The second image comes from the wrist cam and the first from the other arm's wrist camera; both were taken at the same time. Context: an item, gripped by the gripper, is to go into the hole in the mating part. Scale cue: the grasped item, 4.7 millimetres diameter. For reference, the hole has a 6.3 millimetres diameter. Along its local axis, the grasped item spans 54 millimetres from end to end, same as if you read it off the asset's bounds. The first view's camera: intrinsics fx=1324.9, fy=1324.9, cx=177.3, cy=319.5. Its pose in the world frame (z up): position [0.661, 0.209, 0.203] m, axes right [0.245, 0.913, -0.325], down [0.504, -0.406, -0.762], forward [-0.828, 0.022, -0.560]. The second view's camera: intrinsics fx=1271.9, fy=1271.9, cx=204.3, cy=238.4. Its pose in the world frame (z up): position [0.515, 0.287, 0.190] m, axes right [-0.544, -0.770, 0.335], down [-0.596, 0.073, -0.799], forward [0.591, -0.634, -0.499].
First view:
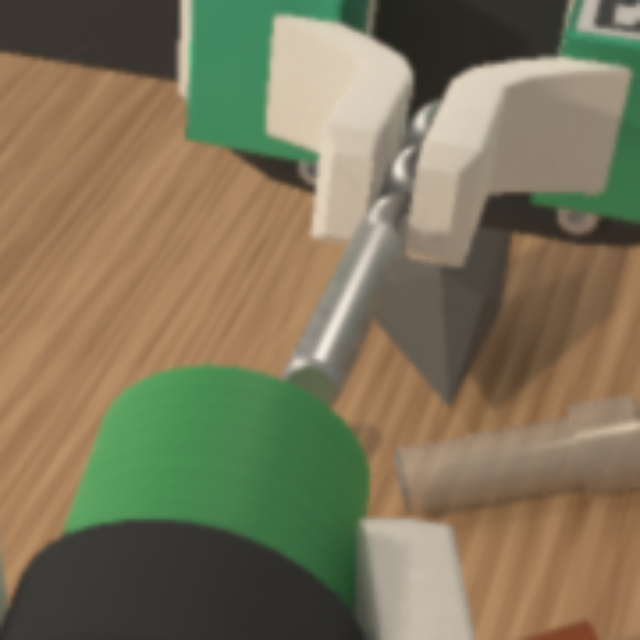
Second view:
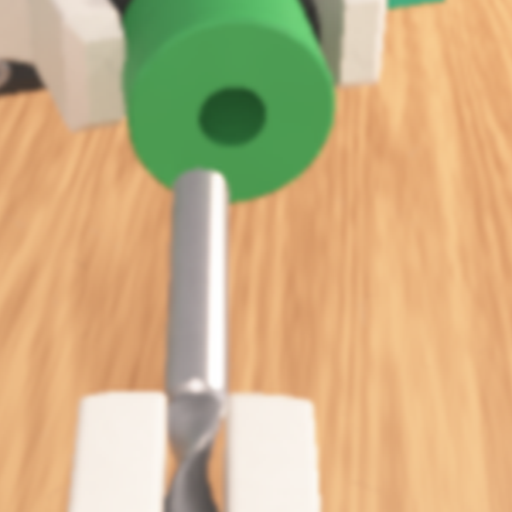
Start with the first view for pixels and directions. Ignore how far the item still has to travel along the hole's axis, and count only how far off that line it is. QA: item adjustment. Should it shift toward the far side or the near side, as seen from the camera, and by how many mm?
Near side, 1 mm
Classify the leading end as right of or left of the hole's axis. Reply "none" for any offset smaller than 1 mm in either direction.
right
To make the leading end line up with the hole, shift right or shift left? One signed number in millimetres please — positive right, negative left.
-4
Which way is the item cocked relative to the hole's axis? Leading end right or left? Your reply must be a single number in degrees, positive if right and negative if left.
-8
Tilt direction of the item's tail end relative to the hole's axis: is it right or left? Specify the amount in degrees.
right, 8°
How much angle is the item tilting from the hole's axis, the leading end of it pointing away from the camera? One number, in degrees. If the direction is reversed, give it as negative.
-8
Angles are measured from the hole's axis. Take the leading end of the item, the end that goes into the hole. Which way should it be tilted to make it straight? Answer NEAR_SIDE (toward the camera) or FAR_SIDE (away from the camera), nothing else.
FAR_SIDE
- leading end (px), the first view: (310, 387)
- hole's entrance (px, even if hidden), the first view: (233, 463)
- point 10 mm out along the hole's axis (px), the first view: (256, 369)
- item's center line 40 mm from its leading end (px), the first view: (410, 172)
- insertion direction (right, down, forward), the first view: [-0.21, 0.64, -0.74]
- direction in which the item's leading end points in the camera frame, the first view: [-0.33, 0.50, -0.80]
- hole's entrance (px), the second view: (232, 117)
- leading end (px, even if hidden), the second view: (200, 187)
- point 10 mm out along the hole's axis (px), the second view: (248, 173)
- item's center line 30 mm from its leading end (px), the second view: (194, 473)
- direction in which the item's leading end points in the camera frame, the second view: [0.01, -0.68, 0.74]
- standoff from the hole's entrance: 10 mm
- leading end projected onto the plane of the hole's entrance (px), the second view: (187, 130)
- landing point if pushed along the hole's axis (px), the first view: (291, 483)
